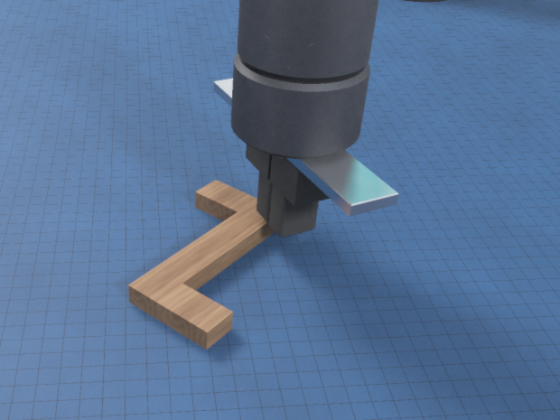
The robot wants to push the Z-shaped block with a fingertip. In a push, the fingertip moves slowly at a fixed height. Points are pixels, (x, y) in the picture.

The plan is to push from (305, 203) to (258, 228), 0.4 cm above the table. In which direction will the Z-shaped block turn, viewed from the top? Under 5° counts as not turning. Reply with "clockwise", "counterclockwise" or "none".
none
